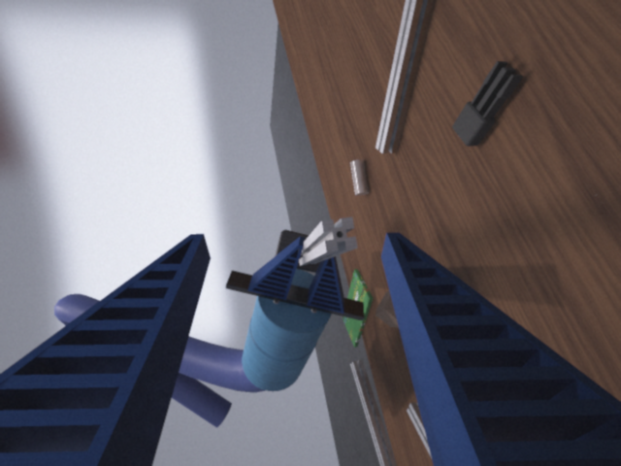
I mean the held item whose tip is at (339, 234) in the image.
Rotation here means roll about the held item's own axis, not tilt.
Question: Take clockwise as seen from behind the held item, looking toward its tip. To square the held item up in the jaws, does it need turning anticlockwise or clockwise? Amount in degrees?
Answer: 22° anticlockwise

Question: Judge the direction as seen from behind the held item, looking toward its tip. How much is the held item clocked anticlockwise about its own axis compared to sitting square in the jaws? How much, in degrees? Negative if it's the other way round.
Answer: -22

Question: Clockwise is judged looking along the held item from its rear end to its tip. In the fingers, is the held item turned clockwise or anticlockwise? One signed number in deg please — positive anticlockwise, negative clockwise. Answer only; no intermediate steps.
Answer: -22
